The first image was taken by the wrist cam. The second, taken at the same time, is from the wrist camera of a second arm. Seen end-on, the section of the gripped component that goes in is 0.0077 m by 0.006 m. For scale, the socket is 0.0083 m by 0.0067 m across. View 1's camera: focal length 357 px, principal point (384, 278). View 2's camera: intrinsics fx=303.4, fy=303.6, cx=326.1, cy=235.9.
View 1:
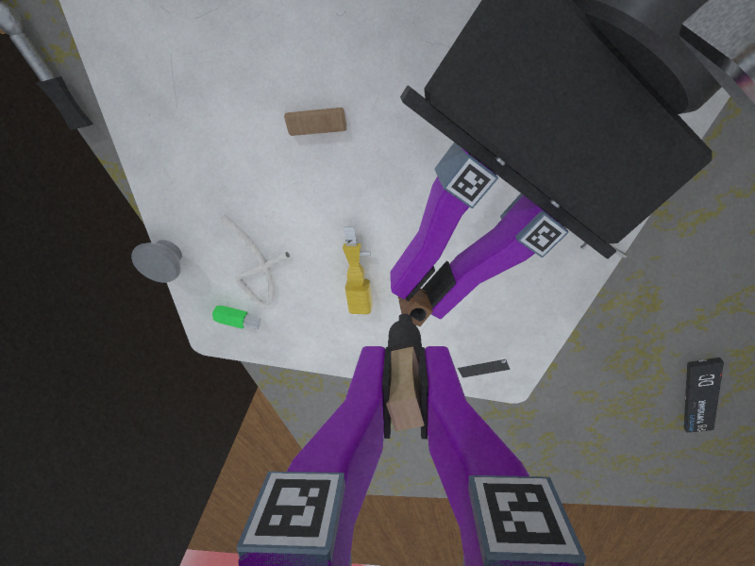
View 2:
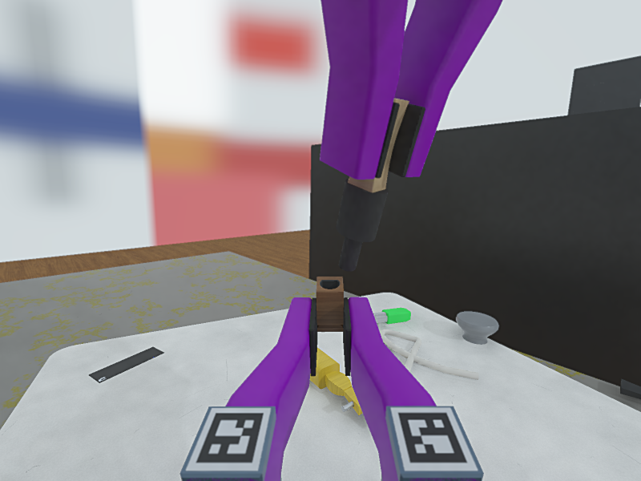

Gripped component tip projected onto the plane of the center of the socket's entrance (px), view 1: (402, 312)

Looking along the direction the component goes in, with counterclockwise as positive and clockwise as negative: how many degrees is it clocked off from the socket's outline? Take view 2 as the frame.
-40.6°

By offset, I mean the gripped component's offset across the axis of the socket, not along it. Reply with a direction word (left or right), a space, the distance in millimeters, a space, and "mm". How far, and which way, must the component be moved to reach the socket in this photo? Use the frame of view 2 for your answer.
left 7.5 mm
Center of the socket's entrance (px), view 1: (417, 315)
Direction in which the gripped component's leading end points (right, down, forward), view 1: [0.05, -0.34, 0.94]
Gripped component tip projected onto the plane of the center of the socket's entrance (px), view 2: (346, 279)
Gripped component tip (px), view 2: (347, 266)

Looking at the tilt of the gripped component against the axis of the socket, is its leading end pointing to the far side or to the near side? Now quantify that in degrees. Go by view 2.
2.0° to the far side
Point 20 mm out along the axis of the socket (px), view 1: (424, 338)
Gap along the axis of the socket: 6.7 mm
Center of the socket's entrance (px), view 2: (329, 283)
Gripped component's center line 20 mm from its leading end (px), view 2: (356, 225)
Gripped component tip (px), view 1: (404, 320)

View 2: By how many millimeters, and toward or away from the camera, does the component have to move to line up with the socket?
3.1 mm toward the camera.

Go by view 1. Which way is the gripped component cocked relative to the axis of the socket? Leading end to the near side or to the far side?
Far side

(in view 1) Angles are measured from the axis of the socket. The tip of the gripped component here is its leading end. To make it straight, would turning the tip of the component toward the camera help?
Yes
